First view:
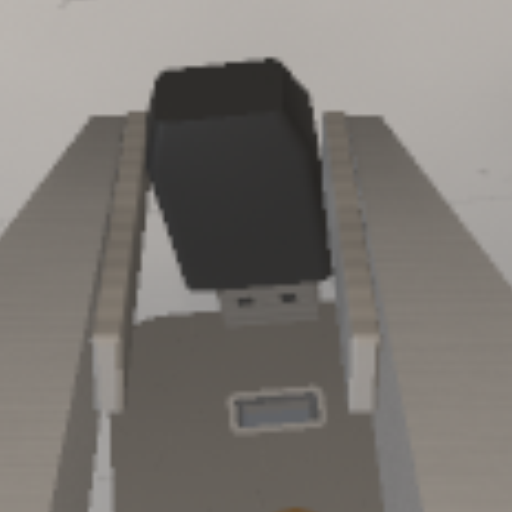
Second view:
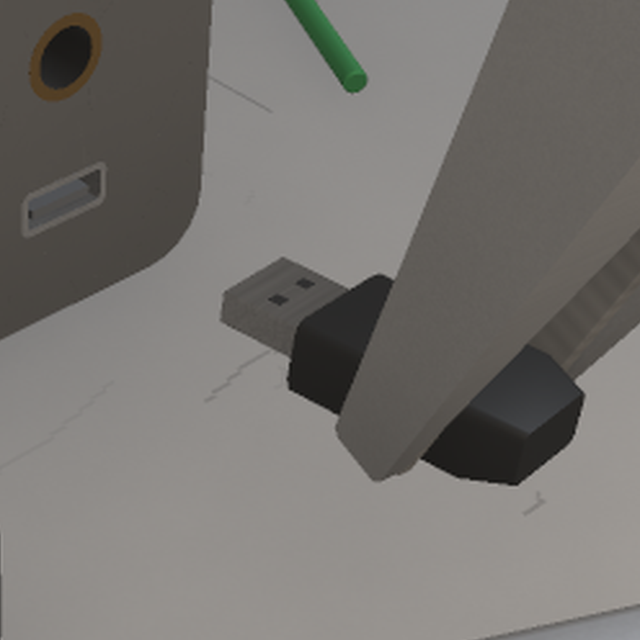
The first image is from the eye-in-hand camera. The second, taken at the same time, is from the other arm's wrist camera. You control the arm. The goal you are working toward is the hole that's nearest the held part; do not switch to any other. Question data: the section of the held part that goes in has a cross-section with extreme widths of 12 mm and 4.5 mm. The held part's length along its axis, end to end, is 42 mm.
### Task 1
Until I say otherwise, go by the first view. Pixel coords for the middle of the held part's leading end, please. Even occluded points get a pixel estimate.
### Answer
x=273, y=308
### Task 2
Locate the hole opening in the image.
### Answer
x=277, y=409
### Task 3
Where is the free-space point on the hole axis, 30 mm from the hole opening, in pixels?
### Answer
x=283, y=296
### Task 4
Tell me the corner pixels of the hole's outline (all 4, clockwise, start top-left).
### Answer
x=234, y=399, x=316, y=391, x=320, y=420, x=237, y=428
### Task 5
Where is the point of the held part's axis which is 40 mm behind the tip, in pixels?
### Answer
x=220, y=100
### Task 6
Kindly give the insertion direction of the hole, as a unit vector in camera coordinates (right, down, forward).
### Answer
[0.00, 0.65, 0.76]
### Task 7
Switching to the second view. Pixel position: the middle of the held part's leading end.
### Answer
x=250, y=288
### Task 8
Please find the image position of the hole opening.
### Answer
x=64, y=199
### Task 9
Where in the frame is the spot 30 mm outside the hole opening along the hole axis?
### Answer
x=221, y=306
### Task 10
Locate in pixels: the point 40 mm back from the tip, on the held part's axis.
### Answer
x=537, y=433
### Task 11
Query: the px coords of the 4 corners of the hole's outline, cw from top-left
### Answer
x=27, y=201, x=100, y=168, x=99, y=198, x=27, y=231
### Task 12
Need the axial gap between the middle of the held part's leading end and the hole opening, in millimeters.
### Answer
32.8 mm
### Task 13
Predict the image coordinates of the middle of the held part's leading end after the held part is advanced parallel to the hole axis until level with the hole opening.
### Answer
x=75, y=171
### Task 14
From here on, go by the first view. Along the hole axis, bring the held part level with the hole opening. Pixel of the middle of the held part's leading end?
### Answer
x=267, y=432
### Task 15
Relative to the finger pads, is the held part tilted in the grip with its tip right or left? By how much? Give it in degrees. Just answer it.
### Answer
right, 9°
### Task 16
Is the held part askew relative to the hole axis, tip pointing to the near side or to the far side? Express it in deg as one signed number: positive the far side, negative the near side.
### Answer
+1
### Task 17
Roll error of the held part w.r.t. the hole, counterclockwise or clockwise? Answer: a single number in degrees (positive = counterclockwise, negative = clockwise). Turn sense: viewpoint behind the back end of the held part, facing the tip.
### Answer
-6
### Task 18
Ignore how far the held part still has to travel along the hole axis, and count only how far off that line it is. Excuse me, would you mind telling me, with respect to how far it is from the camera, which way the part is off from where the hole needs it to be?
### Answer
Too near the camera
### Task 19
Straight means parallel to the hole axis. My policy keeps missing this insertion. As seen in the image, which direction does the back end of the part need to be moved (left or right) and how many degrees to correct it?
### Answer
Right, 9 degrees
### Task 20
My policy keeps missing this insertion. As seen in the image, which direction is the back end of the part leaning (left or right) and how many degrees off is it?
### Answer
Left, 9 degrees
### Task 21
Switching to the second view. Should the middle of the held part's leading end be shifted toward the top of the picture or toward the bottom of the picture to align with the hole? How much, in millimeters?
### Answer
down, 3.8 mm
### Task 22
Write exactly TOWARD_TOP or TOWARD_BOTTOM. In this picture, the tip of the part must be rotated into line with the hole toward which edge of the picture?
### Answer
TOWARD_TOP
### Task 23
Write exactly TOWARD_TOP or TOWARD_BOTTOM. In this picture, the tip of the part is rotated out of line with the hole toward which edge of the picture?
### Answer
TOWARD_BOTTOM
